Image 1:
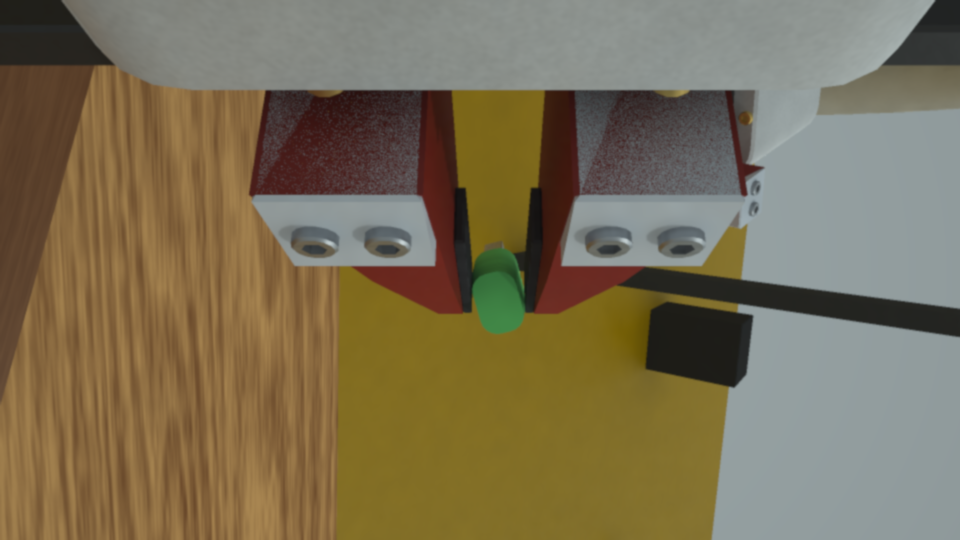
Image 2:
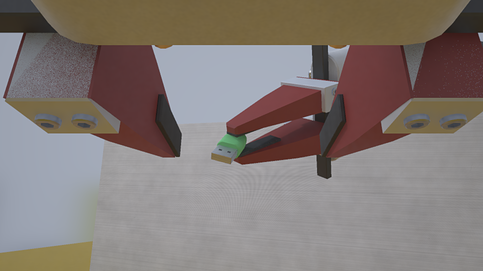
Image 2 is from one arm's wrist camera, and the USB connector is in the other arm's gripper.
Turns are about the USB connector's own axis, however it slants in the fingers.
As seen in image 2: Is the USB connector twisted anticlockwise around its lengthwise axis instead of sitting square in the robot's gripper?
No
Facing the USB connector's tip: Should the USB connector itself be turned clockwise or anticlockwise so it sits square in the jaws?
Anticlockwise
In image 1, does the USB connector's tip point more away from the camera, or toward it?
Away
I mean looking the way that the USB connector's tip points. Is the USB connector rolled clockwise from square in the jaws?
No
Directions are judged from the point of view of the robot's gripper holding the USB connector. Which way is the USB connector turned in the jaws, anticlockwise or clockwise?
Anticlockwise
